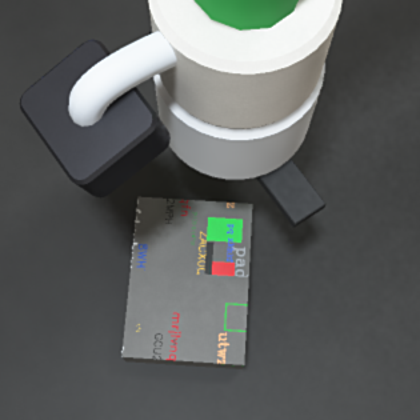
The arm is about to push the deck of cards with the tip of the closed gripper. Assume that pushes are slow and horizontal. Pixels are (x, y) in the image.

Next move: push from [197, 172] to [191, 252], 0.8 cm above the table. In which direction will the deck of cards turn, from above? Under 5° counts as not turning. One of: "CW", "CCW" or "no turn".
no turn

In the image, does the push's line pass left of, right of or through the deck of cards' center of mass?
Through it

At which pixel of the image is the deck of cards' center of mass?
[189, 282]
